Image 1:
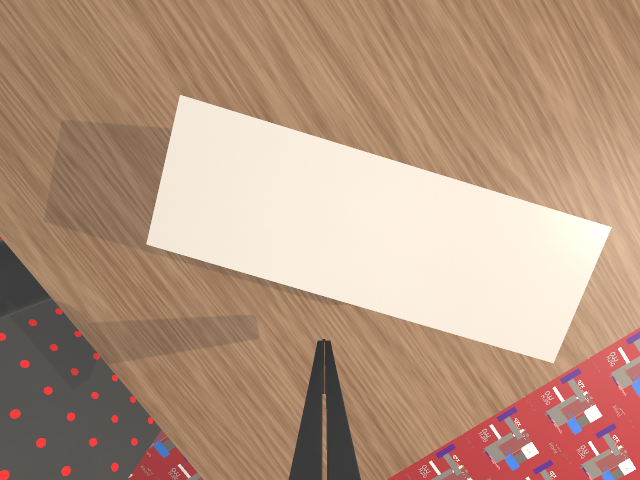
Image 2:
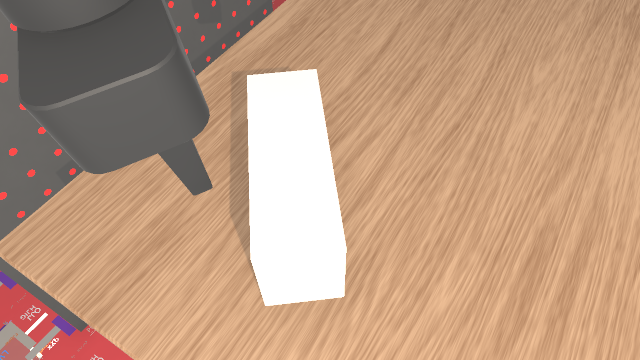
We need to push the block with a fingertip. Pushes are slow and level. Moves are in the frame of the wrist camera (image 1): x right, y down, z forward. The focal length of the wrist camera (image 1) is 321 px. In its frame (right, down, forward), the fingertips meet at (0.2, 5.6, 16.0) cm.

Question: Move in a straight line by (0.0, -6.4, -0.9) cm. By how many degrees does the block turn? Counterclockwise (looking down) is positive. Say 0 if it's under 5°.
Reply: -21

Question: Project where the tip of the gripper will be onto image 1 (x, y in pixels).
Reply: (323, 222)

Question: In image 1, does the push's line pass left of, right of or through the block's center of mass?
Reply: Left of it

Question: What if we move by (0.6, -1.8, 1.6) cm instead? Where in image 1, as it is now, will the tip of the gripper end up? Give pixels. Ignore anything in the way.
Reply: (334, 308)

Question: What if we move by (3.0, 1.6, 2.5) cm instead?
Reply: (375, 363)

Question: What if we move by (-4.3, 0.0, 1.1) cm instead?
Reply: (243, 344)

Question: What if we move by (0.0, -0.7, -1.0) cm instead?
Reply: (324, 345)
